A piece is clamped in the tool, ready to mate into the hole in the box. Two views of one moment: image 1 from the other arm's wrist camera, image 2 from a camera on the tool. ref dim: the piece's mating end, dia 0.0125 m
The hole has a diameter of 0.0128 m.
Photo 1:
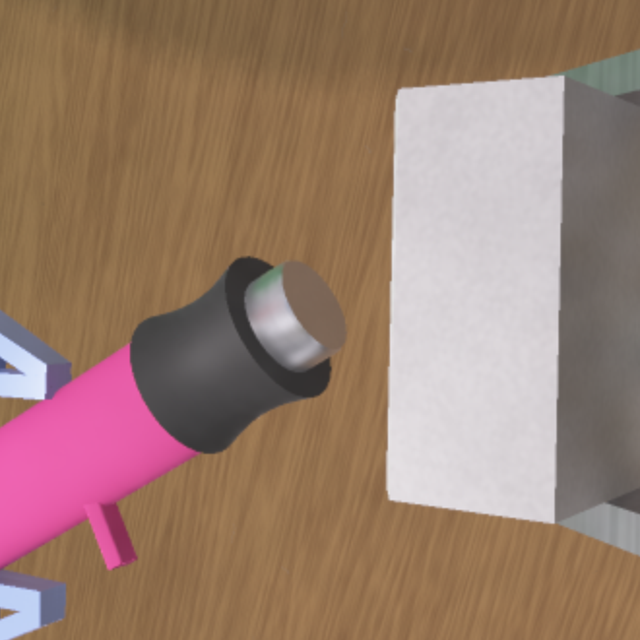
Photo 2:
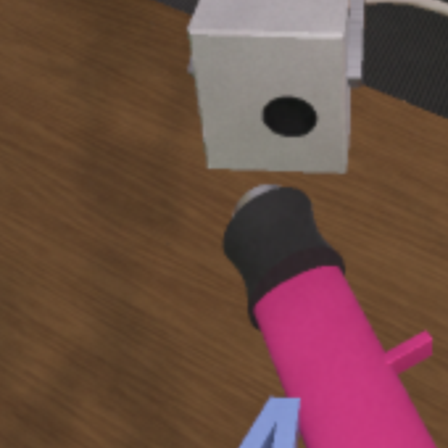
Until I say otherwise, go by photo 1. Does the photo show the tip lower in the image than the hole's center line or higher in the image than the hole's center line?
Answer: higher
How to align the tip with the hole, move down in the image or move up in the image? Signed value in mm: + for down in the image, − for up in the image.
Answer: 2.5
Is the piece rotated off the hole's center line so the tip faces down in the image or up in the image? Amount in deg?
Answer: up, 30 degrees
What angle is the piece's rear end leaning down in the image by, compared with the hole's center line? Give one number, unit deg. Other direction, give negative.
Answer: 30
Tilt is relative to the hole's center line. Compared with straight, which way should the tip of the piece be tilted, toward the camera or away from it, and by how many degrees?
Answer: Toward the camera, 4°
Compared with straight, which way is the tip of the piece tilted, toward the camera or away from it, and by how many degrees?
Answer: Away from the camera, 4°
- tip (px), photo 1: [315, 304]
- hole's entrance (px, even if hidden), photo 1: [511, 335]
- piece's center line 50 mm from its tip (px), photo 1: [32, 479]
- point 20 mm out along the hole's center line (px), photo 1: [355, 327]
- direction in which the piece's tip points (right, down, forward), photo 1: [0.79, -0.48, -0.38]
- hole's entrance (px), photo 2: [289, 117]
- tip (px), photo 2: [260, 208]
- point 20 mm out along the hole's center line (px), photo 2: [276, 187]
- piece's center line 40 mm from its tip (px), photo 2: [342, 386]
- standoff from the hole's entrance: 25.5 mm
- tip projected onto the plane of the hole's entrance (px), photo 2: [279, 115]
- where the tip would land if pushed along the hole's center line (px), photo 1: [509, 311]
